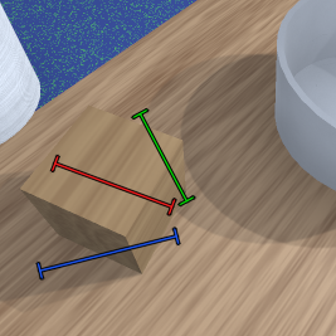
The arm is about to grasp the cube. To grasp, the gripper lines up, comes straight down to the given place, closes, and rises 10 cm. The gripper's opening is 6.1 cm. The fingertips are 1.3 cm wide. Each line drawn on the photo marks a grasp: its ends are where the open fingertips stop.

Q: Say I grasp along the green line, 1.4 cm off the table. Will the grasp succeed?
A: No.
